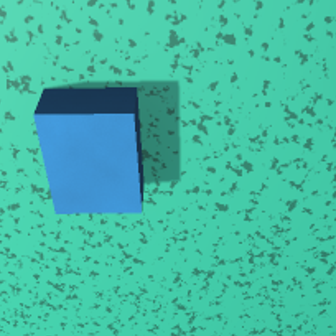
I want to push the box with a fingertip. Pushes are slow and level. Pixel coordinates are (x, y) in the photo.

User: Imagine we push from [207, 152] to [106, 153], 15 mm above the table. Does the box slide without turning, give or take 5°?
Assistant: Yes

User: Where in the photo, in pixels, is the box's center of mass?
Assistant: [94, 153]

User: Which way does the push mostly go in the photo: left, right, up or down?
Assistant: left
